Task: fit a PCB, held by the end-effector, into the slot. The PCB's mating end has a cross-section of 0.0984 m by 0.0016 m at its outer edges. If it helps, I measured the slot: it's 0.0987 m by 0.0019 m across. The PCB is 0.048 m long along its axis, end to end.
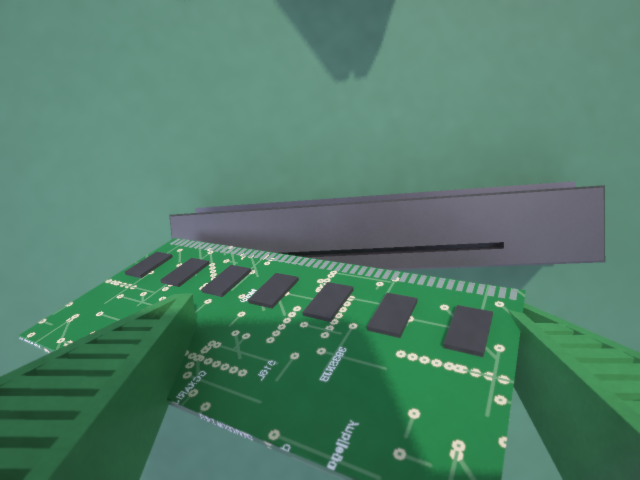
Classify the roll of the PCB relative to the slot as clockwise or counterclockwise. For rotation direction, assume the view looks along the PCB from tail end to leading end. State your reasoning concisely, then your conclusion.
Across its leading end, its midline runs from [181, 240] to [511, 290]
Matched to the slot, that would run from [184, 248] to [511, 278]
So it's rolled about 4° clockwise
Final answer: Clockwise
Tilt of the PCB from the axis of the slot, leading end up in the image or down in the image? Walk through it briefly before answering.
Leading end at [311, 260]
30 mm back along its center line: [239, 335]
If it were straight, that would be at [280, 284]
The difference has a component of 59.1 px down in the image
At about 5.1 px/mm, that's 59.1 / 5.1 = 11.6 mm
Its tail end leans asin(11.6 / 30) = 23° that way, so its leading end points up in the image
Final answer: Up
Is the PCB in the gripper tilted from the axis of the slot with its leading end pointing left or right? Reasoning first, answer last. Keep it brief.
Leading end at [311, 260]
30 mm back along its center line: [239, 335]
If it were straight, that would be at [280, 284]
The difference has a component of 48.5 px left
At about 5.02 px/mm, that's 48.5 / 5.02 = 9.7 mm
Its tail end leans asin(9.7 / 30) = 19° that way, so its leading end points right
Final answer: Right
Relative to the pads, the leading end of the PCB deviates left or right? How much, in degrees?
28° right
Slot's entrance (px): [335, 253]
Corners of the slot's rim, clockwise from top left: [194, 256], [495, 242], [495, 249], [194, 262]
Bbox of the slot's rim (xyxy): [194, 242, 495, 262]
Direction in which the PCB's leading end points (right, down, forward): [0.46, -0.46, 0.76]
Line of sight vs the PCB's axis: 44°
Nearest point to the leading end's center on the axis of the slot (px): [323, 264]
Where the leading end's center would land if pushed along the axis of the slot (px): [324, 249]
